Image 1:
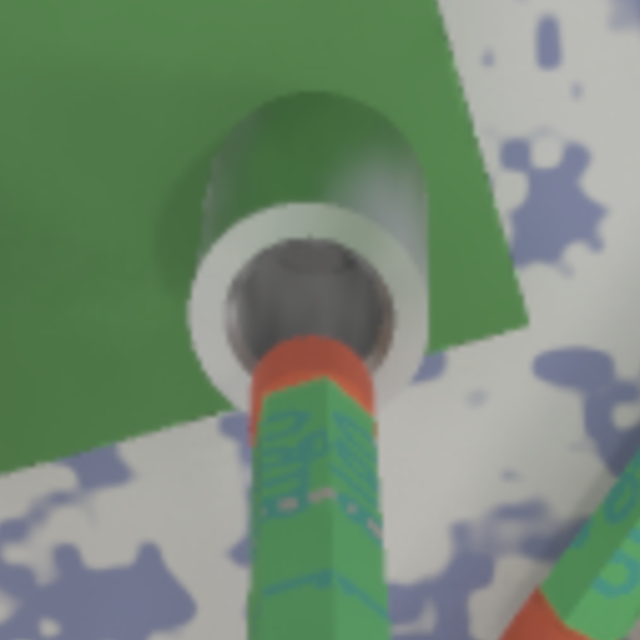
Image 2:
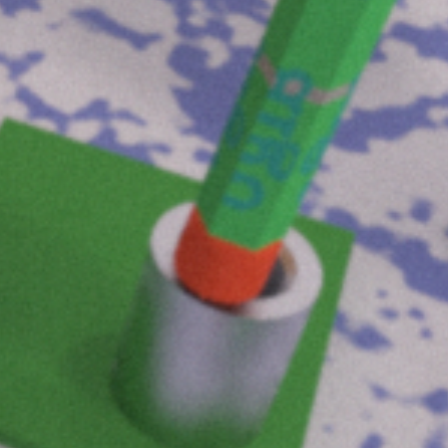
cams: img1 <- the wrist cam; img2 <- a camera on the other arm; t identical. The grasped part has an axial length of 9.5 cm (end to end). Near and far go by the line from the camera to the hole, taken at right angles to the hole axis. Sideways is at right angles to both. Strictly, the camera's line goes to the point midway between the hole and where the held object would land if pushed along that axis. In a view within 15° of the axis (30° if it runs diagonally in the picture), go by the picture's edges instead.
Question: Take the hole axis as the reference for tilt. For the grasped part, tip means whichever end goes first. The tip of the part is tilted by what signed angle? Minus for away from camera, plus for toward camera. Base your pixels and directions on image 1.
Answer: -3°
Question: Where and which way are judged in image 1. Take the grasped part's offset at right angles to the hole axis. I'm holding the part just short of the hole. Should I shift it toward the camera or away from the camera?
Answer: I should shift it toward the camera.
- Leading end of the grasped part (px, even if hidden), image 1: [311, 392]
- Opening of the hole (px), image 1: [309, 320]
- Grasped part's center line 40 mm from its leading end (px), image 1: [316, 601]
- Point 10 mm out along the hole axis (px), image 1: [306, 371]
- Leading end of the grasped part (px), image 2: [214, 275]
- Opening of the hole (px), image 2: [236, 257]
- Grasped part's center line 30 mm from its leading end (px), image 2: [299, 83]
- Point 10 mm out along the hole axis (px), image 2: [257, 198]
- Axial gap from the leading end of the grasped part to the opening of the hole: 1.1 mm
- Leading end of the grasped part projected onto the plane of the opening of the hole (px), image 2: [212, 282]
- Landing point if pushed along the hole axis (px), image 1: [312, 386]
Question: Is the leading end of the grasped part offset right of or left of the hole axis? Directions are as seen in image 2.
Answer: Left
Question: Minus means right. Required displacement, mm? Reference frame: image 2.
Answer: -1.6 mm
